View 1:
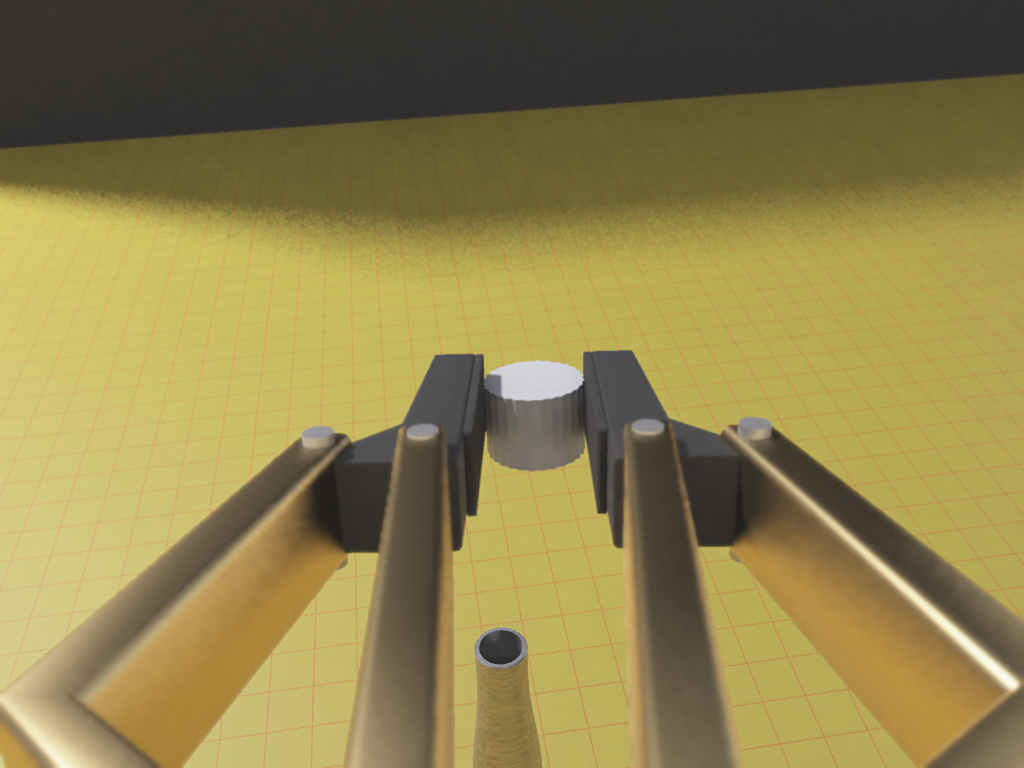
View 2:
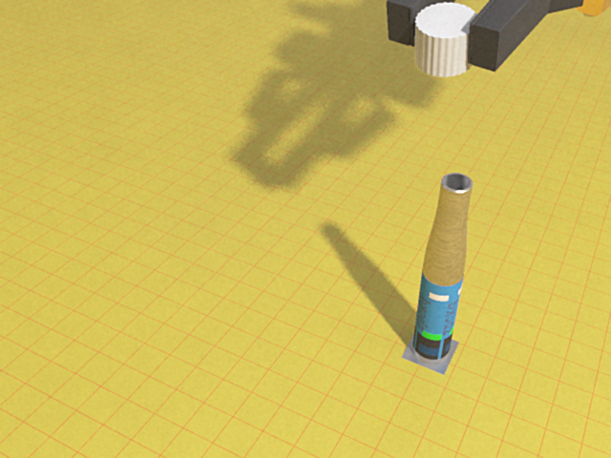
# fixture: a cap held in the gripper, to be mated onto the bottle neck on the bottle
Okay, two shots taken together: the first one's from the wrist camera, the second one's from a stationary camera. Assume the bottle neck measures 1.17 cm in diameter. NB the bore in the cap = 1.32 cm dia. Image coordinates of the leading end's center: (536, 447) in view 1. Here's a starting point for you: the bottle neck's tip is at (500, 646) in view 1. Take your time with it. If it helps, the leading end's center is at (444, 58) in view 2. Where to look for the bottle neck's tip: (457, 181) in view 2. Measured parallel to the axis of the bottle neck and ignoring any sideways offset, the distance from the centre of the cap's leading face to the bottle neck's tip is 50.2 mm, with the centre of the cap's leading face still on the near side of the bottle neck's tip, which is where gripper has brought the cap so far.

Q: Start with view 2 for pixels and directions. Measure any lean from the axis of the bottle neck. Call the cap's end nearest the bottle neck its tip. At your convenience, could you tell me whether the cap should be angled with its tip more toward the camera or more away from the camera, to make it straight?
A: Toward
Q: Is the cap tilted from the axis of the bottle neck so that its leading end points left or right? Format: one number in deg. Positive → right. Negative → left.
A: 2
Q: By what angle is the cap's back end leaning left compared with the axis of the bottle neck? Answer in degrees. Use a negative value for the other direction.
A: 2
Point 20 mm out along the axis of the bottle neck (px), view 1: (497, 580)
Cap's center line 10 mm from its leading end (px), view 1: (534, 400)
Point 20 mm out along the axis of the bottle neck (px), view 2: (464, 137)
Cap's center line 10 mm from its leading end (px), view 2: (446, 31)
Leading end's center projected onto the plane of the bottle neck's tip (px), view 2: (429, 180)
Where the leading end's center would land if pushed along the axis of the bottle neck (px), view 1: (540, 628)
